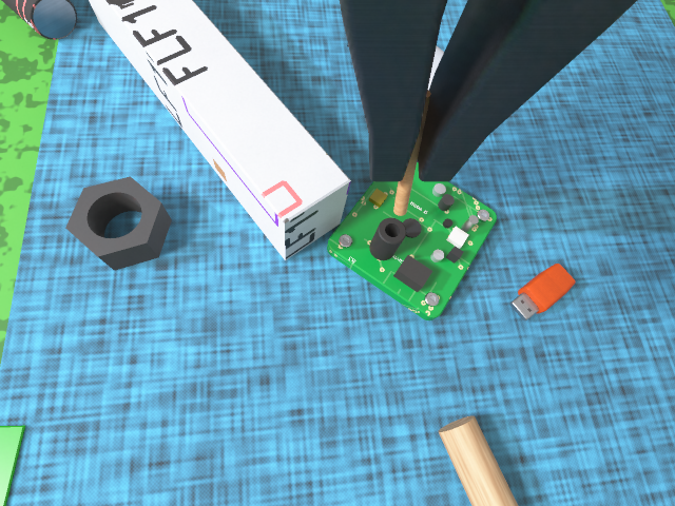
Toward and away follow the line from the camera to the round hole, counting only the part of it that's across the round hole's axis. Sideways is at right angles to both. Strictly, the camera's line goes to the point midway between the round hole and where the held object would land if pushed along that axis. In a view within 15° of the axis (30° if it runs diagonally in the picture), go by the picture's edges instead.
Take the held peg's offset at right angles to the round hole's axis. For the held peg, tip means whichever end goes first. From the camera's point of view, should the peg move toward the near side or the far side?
Toward the near side.
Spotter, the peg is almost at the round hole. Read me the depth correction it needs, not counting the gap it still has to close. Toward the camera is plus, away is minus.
+3.7 mm
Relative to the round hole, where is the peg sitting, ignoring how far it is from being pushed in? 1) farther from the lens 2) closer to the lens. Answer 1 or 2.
1
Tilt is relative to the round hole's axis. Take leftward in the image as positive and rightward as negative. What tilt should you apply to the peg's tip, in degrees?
12.2°
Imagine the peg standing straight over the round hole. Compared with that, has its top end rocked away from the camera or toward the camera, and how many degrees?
Away from the camera, 9.6 degrees.
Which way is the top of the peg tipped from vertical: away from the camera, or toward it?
away
